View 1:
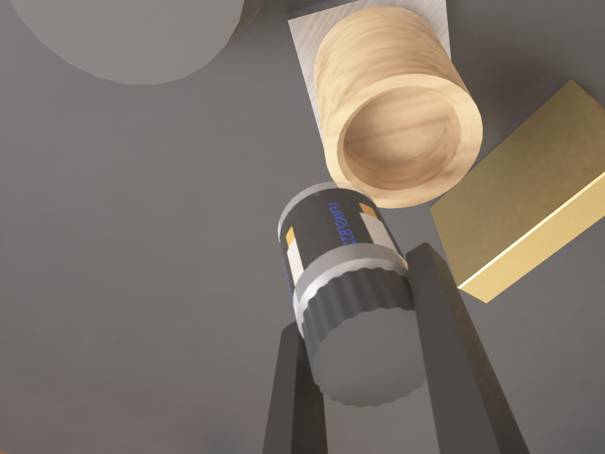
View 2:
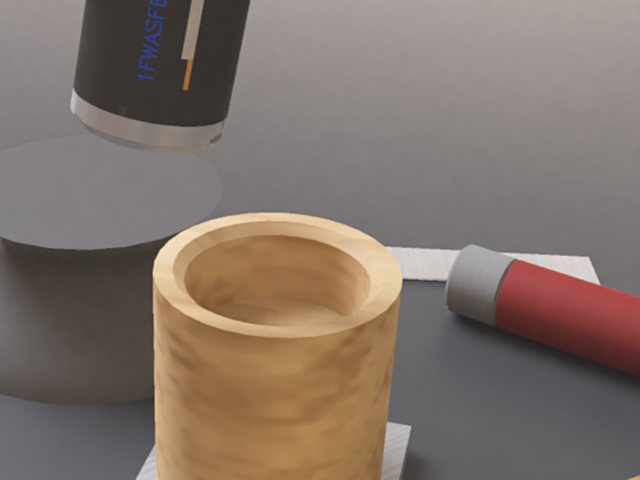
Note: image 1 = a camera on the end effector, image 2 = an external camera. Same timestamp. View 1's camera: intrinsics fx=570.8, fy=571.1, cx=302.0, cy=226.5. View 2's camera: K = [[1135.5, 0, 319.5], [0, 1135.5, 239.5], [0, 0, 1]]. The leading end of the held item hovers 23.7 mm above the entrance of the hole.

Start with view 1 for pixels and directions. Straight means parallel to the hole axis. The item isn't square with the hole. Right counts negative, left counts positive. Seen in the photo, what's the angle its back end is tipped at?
-8°
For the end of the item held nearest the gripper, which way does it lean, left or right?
right
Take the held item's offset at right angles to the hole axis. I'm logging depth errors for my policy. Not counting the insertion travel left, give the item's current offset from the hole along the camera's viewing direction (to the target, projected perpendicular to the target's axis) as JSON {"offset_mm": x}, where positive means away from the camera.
{"offset_mm": 0.9}
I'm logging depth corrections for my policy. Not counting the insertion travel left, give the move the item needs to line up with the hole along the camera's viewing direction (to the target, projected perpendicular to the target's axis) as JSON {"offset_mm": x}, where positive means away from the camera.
{"offset_mm": -0.9}
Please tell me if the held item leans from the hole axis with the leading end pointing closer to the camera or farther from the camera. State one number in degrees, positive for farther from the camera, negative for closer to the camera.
8
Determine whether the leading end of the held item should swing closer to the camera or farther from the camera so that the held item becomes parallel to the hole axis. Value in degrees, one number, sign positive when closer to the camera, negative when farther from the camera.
8
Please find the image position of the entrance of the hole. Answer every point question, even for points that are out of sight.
(403, 147)
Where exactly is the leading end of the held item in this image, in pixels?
(327, 223)
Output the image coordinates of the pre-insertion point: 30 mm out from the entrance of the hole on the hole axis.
(426, 215)
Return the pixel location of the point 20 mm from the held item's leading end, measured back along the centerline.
(344, 269)
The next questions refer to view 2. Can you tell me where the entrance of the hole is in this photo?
(278, 269)
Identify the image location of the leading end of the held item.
(146, 129)
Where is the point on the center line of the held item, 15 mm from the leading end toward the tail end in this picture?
(161, 44)
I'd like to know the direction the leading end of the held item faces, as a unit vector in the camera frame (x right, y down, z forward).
[-0.22, 0.90, 0.37]
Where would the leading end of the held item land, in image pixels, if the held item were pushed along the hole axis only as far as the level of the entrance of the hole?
(148, 251)
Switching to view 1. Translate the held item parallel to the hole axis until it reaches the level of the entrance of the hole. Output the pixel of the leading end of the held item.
(320, 169)
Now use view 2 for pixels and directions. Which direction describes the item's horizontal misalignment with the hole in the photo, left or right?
Left
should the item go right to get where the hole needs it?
yes
